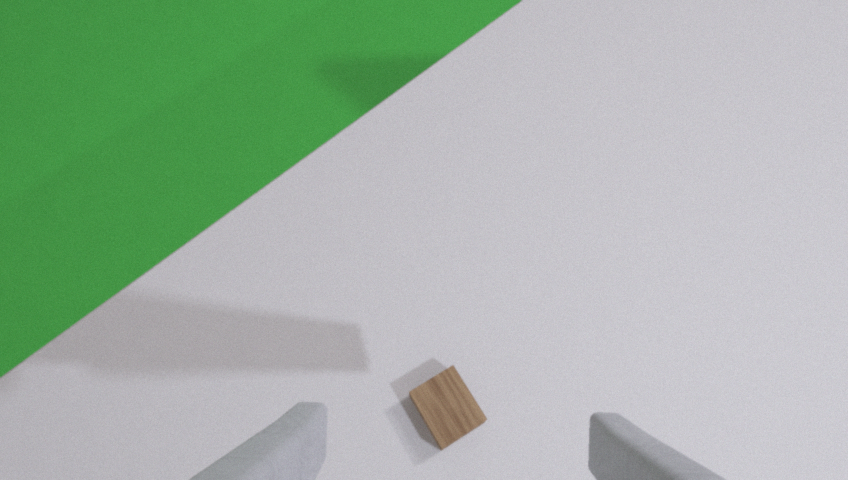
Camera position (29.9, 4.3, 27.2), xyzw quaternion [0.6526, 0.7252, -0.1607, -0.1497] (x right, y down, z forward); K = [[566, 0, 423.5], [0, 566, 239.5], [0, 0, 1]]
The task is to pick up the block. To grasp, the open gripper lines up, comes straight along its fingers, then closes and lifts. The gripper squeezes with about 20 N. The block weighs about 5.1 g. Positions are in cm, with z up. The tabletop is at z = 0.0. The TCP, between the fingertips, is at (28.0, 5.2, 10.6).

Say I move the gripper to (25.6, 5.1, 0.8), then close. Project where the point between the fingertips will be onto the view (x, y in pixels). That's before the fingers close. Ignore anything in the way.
(447, 406)

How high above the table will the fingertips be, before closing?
0.8 cm

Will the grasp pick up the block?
Yes
